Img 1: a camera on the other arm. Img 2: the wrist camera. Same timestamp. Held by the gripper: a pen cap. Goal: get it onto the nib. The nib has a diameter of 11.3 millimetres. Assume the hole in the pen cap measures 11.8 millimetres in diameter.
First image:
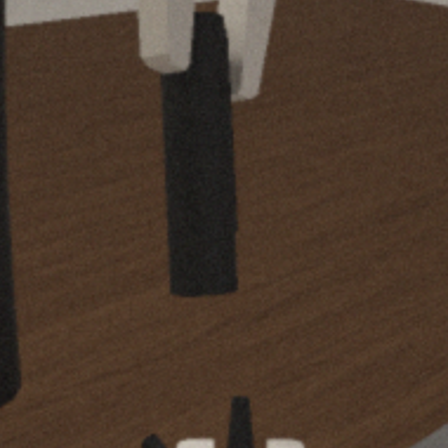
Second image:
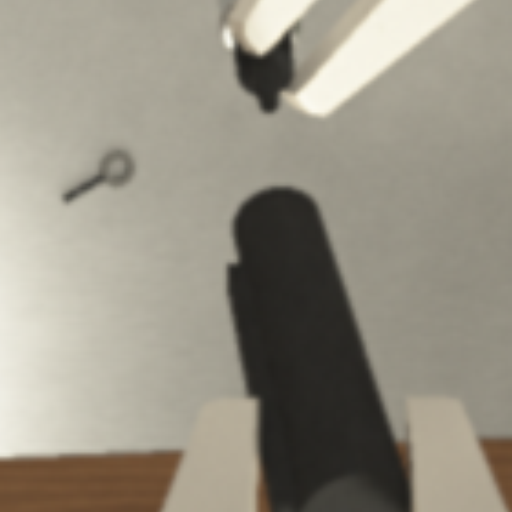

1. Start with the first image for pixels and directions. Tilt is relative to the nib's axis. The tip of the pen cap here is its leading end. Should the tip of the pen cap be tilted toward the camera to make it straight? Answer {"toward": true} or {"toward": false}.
{"toward": true}
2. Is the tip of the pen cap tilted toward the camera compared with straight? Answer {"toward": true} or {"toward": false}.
{"toward": false}
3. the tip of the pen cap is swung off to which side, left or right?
right
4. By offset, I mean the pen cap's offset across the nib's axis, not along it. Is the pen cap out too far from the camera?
Yes
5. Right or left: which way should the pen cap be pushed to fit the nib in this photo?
It should be pushed to the right.
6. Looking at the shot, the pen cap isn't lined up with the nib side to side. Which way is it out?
Left
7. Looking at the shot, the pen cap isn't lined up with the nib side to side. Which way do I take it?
Right
